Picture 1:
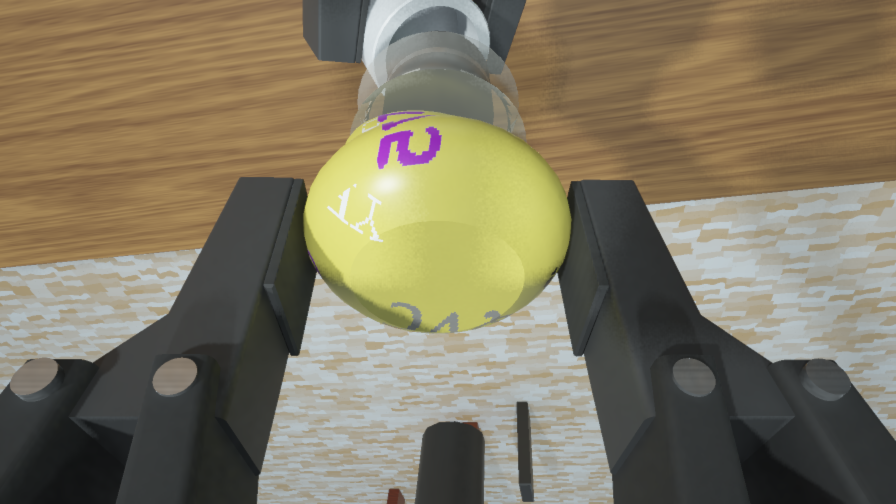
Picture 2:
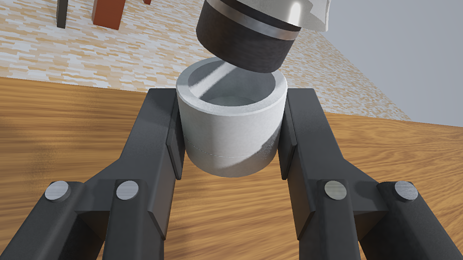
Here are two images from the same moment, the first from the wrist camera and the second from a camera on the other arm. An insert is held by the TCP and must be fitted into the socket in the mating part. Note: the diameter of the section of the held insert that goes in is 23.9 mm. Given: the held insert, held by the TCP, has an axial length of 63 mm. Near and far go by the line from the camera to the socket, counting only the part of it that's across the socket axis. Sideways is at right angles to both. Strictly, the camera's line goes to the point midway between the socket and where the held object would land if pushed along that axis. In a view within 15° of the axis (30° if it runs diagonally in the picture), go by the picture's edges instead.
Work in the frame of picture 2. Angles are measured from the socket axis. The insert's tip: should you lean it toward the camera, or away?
away
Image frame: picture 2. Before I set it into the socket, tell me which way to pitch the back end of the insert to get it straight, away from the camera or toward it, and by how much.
Toward the camera by 5°
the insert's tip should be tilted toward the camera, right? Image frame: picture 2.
no
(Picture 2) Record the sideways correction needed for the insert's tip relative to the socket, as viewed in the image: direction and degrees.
Right, 21°
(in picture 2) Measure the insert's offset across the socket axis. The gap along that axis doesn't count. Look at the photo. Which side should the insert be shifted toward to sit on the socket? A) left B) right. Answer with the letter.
A
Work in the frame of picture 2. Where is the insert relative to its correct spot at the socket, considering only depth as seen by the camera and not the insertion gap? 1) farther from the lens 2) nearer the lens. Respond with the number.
1
